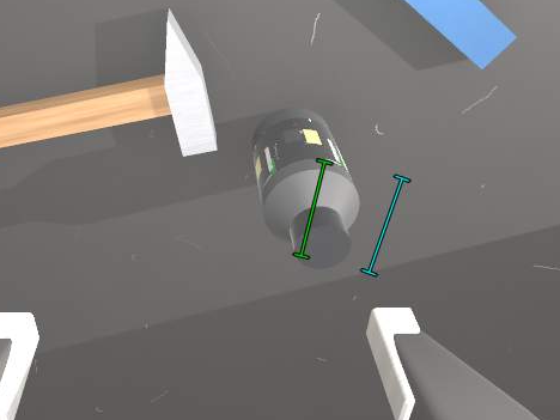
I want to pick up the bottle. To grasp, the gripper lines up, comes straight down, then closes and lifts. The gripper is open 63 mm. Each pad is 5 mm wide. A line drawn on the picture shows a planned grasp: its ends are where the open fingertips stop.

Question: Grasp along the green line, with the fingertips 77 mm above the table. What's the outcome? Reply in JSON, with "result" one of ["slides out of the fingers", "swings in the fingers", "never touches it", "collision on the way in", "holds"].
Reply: {"result": "holds"}
